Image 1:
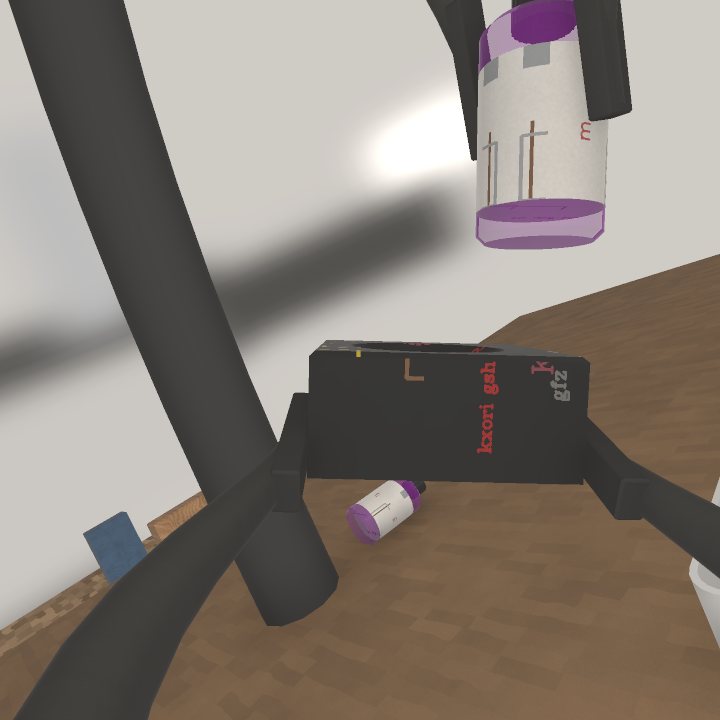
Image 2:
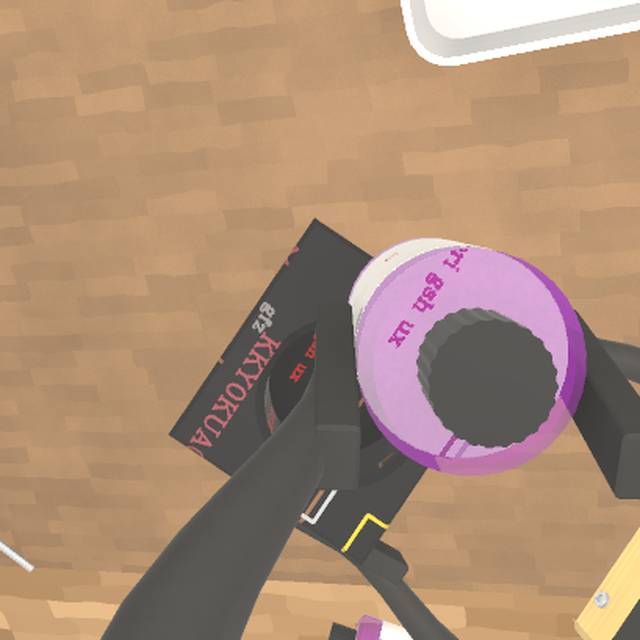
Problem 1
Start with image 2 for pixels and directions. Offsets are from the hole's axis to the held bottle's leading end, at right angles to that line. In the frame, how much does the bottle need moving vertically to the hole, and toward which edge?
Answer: 22.6 mm, toward the bottom edge
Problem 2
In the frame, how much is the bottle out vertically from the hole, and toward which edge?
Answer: 22.6 mm, toward the top edge
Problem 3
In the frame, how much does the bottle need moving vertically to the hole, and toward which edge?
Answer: 22.6 mm, toward the bottom edge
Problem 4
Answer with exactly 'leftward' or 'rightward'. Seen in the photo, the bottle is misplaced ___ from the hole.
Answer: rightward
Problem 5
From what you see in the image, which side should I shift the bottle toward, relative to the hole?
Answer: The left
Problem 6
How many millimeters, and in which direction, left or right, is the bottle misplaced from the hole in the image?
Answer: 15.3 mm, right
